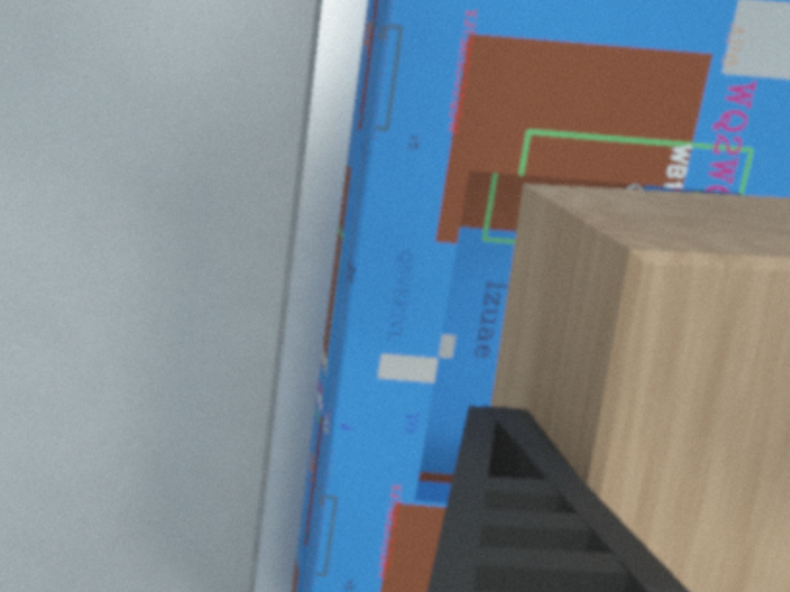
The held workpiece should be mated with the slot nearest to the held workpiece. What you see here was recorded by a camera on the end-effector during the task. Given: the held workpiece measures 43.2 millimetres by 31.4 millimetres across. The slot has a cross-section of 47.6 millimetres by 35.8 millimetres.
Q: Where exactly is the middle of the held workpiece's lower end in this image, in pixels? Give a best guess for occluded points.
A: (638, 391)
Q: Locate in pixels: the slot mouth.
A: (570, 354)
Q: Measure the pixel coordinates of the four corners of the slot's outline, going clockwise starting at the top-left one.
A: (468, 170), (741, 193), (661, 521), (414, 500)
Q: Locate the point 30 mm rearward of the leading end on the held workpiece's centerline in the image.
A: (768, 512)
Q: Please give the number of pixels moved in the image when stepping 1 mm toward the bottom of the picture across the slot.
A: 7.0
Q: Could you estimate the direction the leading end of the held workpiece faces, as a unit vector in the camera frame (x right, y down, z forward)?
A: [0.03, -0.33, 0.94]
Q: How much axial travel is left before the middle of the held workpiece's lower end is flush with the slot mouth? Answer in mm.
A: 34.2 mm
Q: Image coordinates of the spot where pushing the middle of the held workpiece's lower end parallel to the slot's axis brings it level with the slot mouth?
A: (547, 307)
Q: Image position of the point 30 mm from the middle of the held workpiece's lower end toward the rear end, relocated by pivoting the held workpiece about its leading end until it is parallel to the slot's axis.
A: (768, 512)
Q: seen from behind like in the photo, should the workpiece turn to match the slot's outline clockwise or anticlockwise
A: clockwise
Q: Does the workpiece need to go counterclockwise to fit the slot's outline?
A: No
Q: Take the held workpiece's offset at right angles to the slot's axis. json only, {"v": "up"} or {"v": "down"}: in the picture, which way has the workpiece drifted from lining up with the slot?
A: {"v": "up"}
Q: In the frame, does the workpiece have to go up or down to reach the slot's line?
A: It has to go down in the frame.
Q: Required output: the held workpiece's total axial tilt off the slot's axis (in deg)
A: 0°
